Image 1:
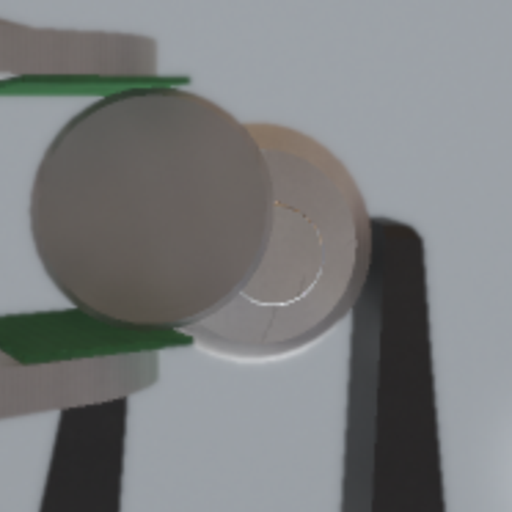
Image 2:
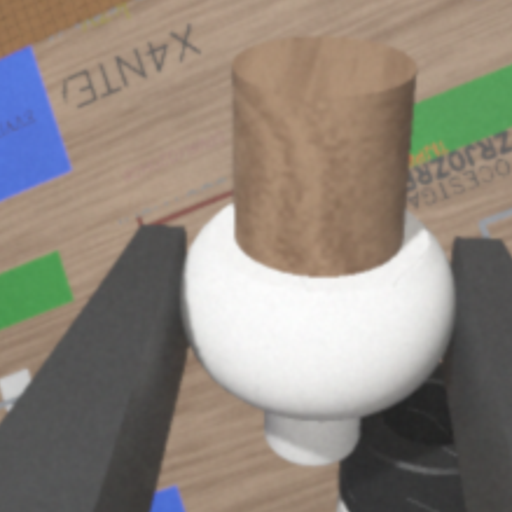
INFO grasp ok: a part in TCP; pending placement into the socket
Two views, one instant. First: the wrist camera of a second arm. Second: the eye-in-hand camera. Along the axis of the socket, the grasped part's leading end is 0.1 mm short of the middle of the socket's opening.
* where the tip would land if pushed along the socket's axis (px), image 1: [275, 255]
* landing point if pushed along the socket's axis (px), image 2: [311, 435]
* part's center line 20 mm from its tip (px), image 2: [316, 287]
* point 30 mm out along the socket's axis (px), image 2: [451, 186]
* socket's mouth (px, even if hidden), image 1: [148, 195]
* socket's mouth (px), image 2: [428, 410]
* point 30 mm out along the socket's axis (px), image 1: [143, 185]

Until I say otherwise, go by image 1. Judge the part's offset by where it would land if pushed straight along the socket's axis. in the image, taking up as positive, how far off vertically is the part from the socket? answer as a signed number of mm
-6 mm
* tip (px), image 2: [311, 434]

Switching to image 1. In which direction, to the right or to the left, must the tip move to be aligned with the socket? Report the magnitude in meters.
0.014 m left

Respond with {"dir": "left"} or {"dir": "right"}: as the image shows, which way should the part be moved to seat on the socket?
{"dir": "left"}
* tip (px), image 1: [274, 255]
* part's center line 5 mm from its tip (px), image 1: [268, 250]

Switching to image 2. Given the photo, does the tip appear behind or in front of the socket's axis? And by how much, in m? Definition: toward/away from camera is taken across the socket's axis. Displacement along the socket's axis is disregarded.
0.007 m in front

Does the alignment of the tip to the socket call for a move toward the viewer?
no
